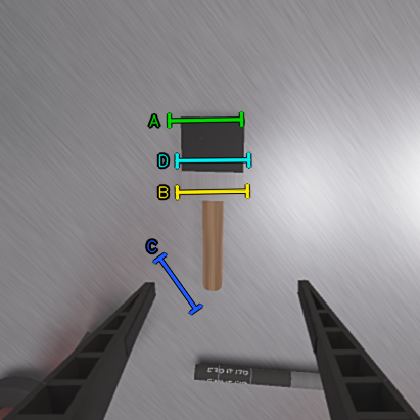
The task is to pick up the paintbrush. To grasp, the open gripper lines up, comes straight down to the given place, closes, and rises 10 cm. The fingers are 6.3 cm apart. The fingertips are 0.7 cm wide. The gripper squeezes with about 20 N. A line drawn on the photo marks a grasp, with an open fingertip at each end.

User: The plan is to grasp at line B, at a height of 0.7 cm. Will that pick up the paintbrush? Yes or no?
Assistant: Yes
